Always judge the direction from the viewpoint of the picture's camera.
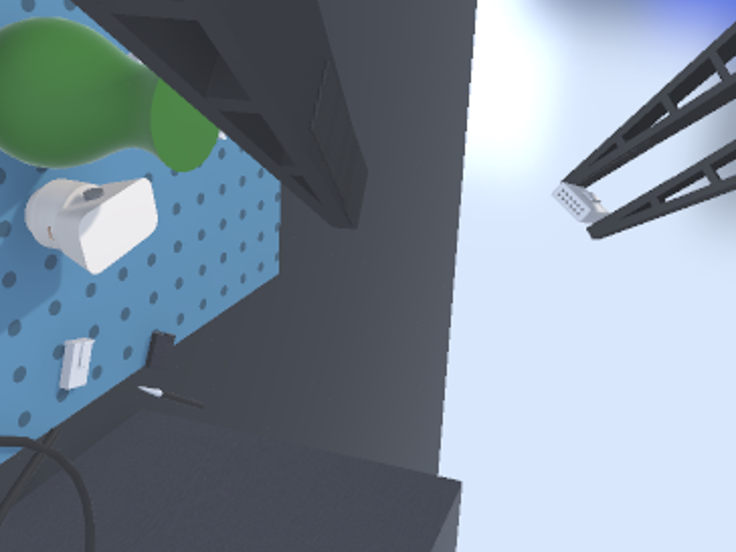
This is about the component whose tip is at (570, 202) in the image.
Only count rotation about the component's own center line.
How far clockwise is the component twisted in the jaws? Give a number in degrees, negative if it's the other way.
-15.9
